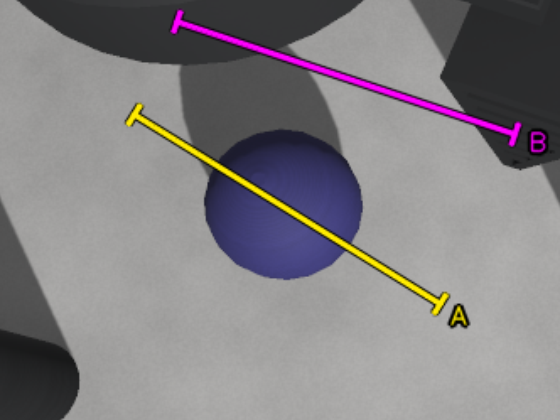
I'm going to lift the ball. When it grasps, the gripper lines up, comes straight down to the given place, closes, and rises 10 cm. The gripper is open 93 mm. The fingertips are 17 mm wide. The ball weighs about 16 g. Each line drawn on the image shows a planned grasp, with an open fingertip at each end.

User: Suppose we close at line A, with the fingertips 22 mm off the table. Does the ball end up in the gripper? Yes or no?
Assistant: Yes
